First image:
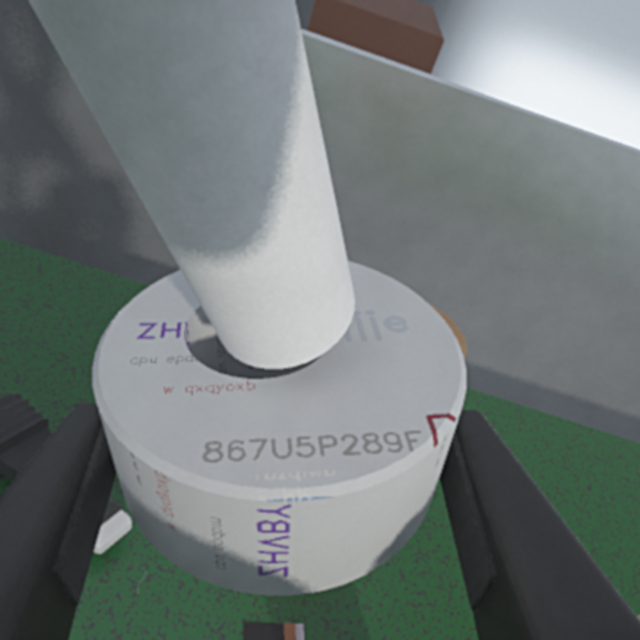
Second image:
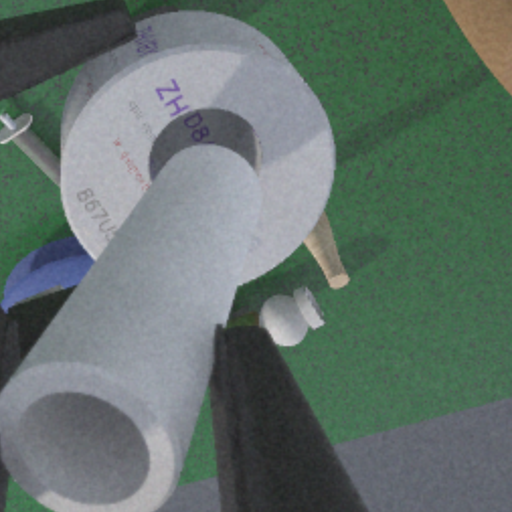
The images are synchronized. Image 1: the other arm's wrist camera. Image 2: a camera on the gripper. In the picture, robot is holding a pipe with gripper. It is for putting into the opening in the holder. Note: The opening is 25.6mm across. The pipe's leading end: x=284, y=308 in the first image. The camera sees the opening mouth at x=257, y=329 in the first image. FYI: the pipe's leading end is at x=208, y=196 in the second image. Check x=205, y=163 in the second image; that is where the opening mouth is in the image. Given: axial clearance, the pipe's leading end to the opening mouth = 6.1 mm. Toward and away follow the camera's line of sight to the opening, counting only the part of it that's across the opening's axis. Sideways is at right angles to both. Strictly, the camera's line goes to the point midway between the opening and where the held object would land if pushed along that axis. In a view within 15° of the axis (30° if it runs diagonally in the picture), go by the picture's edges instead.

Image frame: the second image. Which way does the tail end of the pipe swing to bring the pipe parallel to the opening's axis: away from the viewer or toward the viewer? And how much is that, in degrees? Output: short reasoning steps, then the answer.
Tip at x=208, y=196
50 mm back along its center line: x=156, y=300
If it were straight, that would be at x=256, y=338
The difference has a component of 55.8 px toward the viewer
At about 4.87 px/mm, that's 55.8 / 4.87 = 11.5 mm
Its tail end leans asin(11.5 / 50) = 13° that way, so its tip points away from the viewer
Answer: Away, 13°
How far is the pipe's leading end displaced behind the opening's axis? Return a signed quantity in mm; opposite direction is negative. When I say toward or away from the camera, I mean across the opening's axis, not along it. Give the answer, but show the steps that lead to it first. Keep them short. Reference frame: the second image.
The second image: tip at x=208, y=196, opening at x=205, y=163
The first image: tip at x=284, y=308, opening at x=257, y=329
Let g be the gap along the axis, d the offset away from the second image's camera, and s the offset to the right in the second image
s ≈ -1.9 mm
In the second image it looks 7.0 mm out along the axis: 0.45 g + 0.89 d + 0.01 s = 7.0
In the first image it looks 3.3 mm out along the axis: 0.79 g - 0.08 d + 0.61 s = 3.3
Solving: g = 6.1 mm, d = 4.8 mm
Answer: 4.8
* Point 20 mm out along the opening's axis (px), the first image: x=255, y=225
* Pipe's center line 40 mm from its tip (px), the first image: x=197, y=74
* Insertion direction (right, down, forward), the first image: [-0.03, 0.76, 0.65]
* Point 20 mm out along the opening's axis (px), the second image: x=221, y=205
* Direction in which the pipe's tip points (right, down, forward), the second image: [0.25, -0.43, 0.87]
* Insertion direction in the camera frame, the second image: [-0.08, -0.55, 0.83]
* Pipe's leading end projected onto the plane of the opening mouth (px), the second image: x=203, y=183
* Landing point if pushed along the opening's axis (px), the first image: x=283, y=337
